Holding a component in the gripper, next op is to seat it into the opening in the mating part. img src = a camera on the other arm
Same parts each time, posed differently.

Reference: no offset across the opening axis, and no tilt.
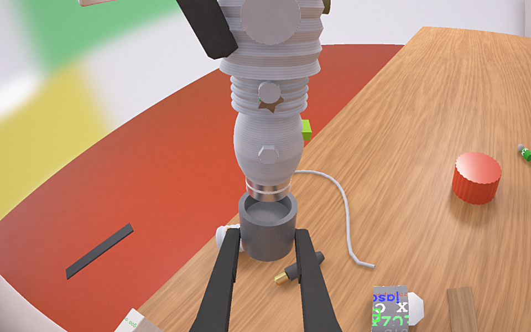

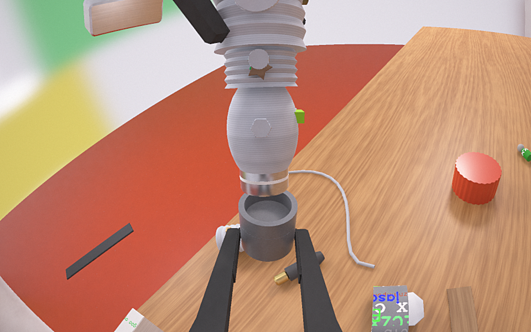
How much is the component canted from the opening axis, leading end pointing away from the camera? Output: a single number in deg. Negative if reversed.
-19
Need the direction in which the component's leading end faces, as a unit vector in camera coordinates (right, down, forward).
[0.03, 0.96, 0.28]
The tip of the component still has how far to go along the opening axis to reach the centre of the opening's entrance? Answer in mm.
14.3 mm

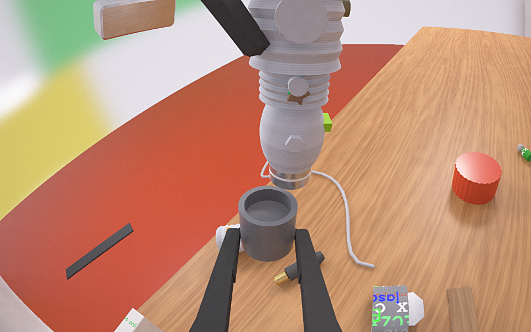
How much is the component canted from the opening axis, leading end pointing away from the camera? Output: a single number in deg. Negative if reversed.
0
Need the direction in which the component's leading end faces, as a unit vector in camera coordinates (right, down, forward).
[0.00, 0.82, 0.57]
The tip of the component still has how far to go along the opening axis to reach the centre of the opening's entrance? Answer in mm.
7.9 mm

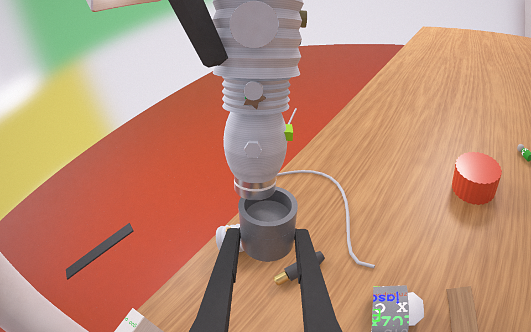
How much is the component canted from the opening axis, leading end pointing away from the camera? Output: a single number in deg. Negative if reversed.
-8
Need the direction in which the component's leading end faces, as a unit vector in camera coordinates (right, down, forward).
[-0.03, 0.89, 0.45]
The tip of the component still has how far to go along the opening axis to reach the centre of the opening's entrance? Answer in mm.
3.5 mm

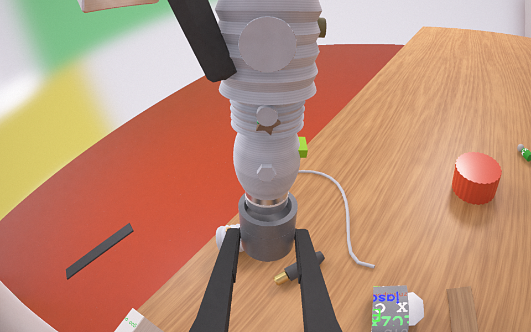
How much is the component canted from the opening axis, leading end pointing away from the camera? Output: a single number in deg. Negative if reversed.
0
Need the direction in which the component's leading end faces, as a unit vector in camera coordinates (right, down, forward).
[-0.01, 0.82, 0.57]
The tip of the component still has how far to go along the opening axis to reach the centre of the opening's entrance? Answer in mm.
1.5 mm

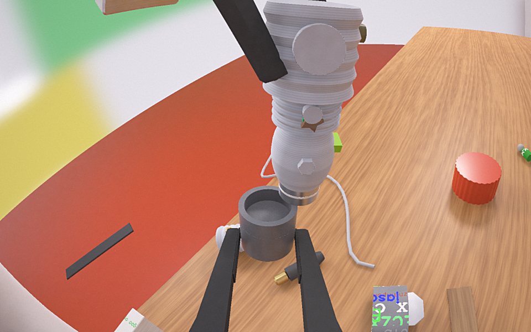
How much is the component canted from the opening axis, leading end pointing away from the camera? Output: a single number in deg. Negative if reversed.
+2
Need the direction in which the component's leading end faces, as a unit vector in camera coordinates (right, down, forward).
[-0.01, 0.80, 0.60]
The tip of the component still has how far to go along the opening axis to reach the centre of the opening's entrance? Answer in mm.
0.4 mm

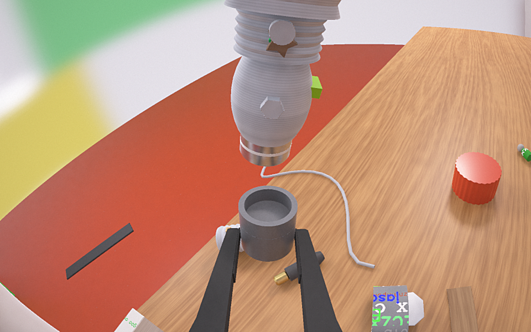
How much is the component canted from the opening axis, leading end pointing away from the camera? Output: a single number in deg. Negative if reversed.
+5
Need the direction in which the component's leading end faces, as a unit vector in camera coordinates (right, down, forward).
[-0.10, 0.76, 0.64]
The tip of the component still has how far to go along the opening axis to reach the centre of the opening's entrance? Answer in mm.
27.9 mm
